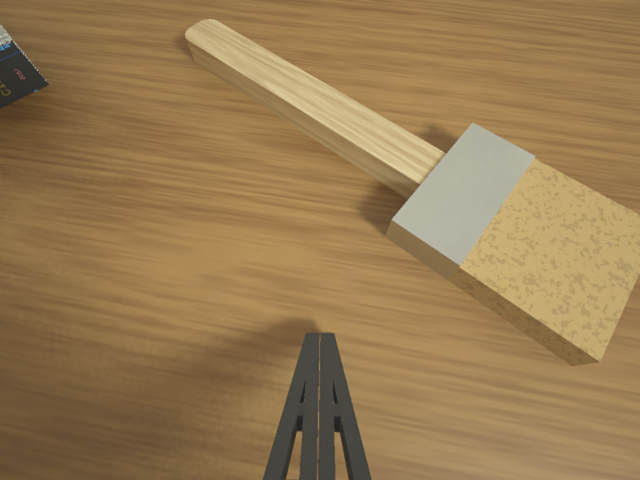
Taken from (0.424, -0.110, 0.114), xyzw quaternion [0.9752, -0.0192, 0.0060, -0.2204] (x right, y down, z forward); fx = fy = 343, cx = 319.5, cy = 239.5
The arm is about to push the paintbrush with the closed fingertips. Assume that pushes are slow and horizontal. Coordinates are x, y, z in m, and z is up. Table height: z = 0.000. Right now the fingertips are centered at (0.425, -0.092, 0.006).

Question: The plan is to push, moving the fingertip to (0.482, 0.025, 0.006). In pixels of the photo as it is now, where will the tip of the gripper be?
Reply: (434, 70)

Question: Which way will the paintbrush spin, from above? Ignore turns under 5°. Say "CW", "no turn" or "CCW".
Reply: CW
